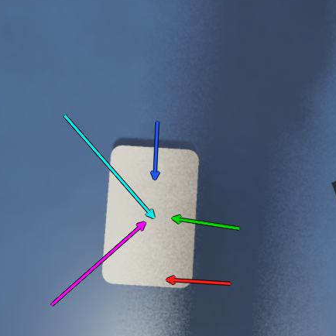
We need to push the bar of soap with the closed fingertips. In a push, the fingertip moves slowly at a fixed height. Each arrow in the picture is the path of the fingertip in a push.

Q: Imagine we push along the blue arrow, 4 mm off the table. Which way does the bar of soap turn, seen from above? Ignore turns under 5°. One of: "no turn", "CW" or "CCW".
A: no turn
